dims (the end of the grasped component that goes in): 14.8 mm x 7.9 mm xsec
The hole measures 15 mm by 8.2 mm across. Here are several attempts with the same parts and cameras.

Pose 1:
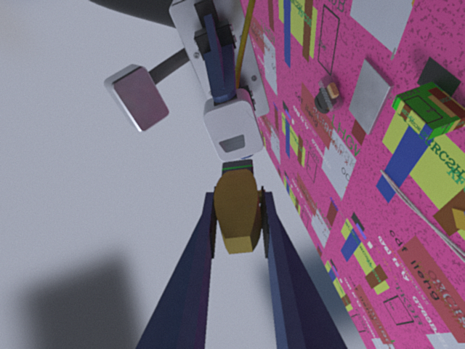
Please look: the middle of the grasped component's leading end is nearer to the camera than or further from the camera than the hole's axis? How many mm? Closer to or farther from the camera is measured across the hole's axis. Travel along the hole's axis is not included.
Nearer, 0.4 mm

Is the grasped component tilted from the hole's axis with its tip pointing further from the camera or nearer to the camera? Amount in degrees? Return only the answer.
Nearer, 1°
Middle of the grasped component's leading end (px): (238, 166)
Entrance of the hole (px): (233, 144)

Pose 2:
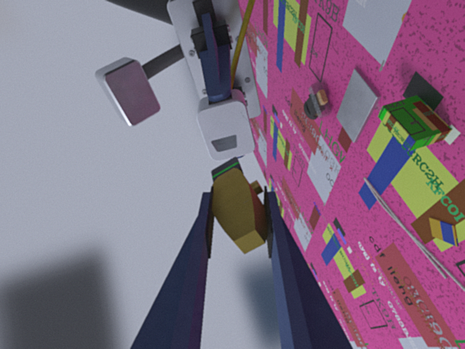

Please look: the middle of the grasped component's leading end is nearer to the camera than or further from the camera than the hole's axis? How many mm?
Further, 0.1 mm

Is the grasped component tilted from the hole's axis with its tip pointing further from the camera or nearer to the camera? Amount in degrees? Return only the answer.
Further, 1°
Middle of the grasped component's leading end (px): (227, 168)
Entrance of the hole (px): (225, 143)

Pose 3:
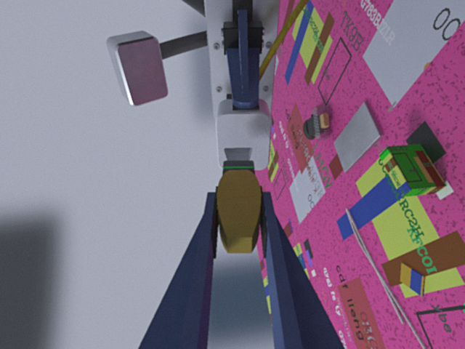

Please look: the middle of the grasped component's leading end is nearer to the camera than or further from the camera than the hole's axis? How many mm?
0.0 mm

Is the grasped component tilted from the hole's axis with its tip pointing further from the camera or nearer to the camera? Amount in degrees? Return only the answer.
0°
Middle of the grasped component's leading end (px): (238, 166)
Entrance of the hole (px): (238, 154)

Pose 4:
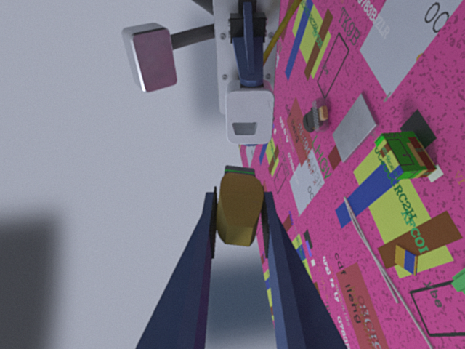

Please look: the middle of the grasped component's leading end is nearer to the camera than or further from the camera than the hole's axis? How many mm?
Further, 6.7 mm

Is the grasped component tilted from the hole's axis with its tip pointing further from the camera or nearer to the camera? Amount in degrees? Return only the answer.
Further, 9°
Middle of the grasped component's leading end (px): (239, 173)
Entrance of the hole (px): (245, 128)

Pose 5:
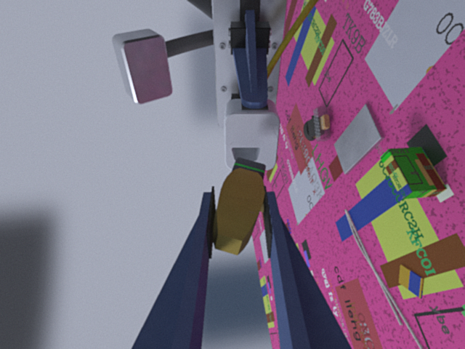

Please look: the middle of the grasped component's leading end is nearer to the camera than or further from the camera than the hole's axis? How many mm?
Nearer, 0.3 mm
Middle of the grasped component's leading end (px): (249, 166)
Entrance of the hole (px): (245, 154)

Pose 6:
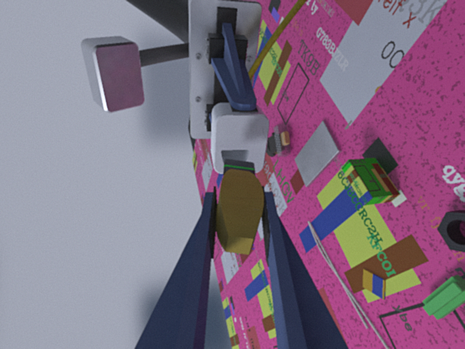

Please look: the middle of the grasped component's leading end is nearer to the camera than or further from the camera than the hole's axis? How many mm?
Nearer, 0.1 mm

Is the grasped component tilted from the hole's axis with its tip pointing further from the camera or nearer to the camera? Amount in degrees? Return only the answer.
Nearer, 2°
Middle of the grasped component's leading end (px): (238, 166)
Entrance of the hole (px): (235, 157)

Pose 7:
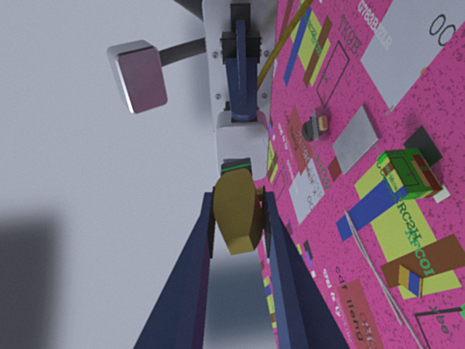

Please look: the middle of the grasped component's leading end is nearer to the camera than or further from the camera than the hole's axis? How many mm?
Nearer, 6.4 mm

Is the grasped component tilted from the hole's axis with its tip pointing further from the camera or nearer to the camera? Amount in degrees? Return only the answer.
0°
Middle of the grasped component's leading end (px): (237, 166)
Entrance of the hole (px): (237, 165)

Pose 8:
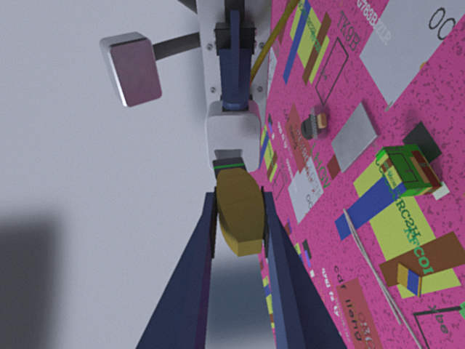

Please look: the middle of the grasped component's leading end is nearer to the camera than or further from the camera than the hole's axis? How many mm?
Nearer, 1.9 mm

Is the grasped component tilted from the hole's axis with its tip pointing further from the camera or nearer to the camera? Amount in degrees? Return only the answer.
Nearer, 4°
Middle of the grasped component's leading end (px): (227, 164)
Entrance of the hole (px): (228, 156)
